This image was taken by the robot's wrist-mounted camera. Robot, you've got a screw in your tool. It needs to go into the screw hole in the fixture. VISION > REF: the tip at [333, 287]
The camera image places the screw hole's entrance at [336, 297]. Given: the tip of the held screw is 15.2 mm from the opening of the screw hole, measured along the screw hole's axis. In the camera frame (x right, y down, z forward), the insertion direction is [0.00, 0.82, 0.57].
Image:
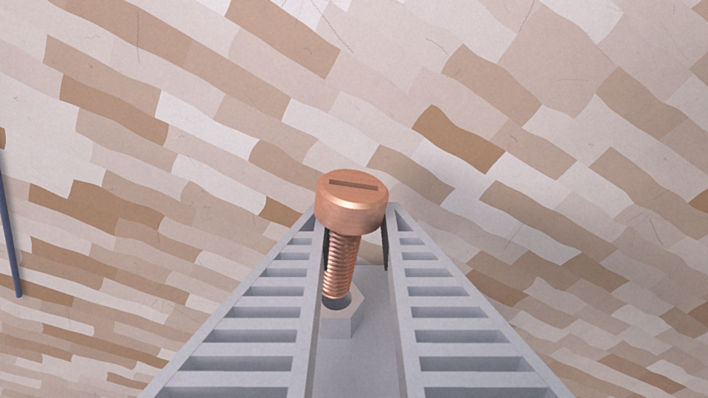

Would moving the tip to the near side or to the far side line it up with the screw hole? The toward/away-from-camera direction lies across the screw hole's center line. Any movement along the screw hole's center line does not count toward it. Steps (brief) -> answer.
Tip at [333, 287], screw hole at [336, 297]
Gap along the axis ≈ 15.2 mm
Pushed straight in, it lands at [335, 313]
Its miss has a component of 15.7 px to the near side
Scale that way ≈ 1.98 px/mm
Offset = 15.7 / 1.98 = 7.9 mm
=> far side
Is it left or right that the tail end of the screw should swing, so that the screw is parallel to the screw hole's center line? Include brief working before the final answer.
Tip at [333, 287]
30 mm back along its center line: [346, 224]
If it were straight, that would be at [330, 225]
The difference has a component of 15.7 px right
At about 3.03 px/mm, that's 15.7 / 3.03 = 5.2 mm
Its tail end leans asin(5.2 / 30) = 10° that way, so its tip points left
=> left
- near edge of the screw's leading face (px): [334, 299]
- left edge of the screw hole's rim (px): [321, 298]
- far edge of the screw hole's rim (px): [336, 286]
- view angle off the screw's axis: 44 deg
